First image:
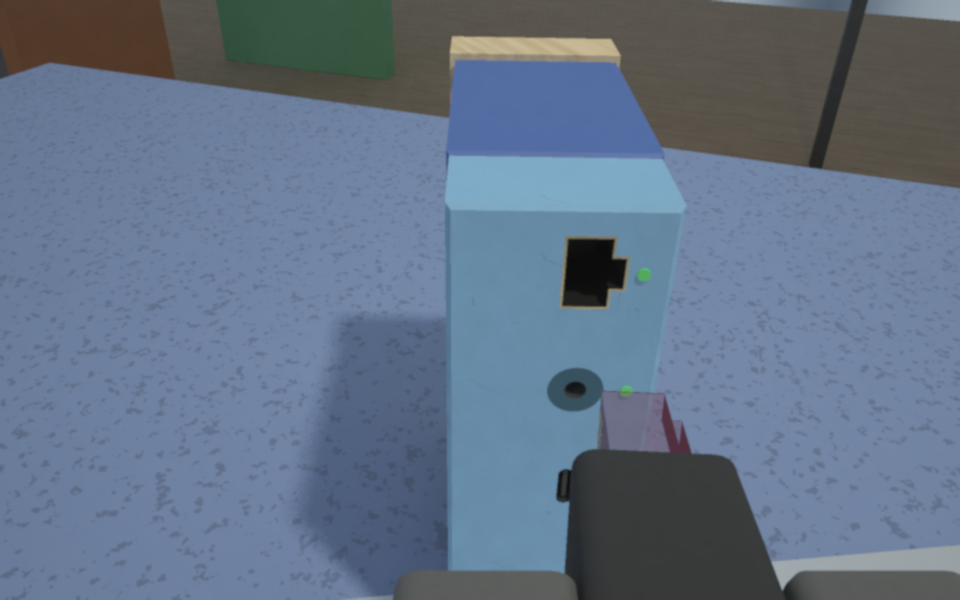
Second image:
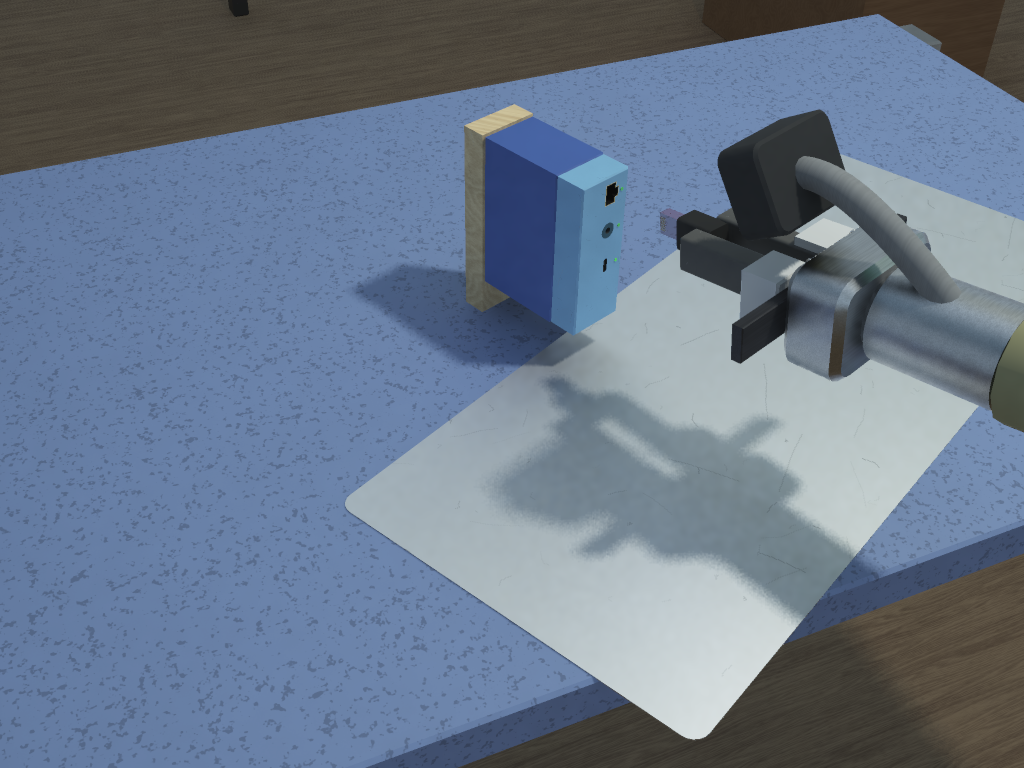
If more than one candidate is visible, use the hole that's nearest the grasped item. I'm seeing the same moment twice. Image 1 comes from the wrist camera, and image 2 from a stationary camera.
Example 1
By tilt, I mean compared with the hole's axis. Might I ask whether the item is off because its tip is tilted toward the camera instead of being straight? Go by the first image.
No
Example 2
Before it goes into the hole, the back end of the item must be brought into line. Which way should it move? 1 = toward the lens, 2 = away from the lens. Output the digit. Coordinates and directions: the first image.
2
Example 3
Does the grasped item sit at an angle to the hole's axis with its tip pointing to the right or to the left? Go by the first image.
right
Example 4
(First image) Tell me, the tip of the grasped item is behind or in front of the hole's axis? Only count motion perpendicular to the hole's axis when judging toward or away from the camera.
in front
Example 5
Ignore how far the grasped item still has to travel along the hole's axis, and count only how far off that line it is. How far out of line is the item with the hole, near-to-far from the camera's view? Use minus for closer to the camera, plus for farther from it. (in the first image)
-1.3 mm
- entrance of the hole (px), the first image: (587, 273)
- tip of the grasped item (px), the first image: (628, 436)
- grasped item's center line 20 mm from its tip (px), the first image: (652, 569)
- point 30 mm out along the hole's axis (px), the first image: (617, 402)
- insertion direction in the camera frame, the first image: [0.00, -0.54, 0.84]
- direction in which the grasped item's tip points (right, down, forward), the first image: [0.07, -0.41, 0.91]
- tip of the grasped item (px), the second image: (664, 220)
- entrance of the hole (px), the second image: (610, 194)
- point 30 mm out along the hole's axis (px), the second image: (653, 216)
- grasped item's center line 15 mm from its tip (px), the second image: (685, 229)
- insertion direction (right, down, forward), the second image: [-0.69, -0.48, 0.55]
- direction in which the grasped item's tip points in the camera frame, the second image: [-0.63, -0.39, 0.67]
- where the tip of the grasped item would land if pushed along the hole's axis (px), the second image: (610, 192)
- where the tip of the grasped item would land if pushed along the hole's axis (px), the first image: (587, 265)
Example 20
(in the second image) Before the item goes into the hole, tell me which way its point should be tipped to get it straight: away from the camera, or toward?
Toward
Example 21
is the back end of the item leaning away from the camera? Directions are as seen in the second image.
no
